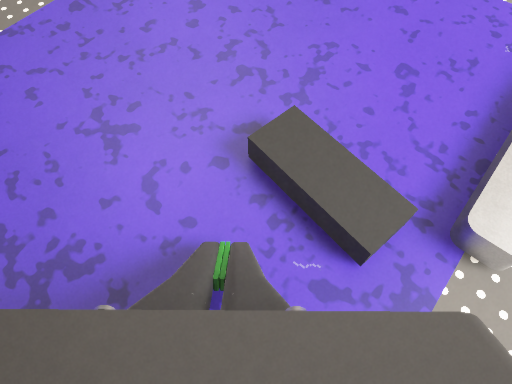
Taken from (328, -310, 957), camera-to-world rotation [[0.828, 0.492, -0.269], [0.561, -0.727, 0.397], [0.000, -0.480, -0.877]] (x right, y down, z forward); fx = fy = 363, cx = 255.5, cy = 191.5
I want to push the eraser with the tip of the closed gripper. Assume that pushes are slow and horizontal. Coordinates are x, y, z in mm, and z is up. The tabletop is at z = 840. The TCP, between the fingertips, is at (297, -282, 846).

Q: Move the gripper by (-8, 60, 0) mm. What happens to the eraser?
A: It slides, and turns clockwise by about 45° (seen from above).

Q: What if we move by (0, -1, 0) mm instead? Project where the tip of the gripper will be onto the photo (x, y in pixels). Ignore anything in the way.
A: (223, 250)
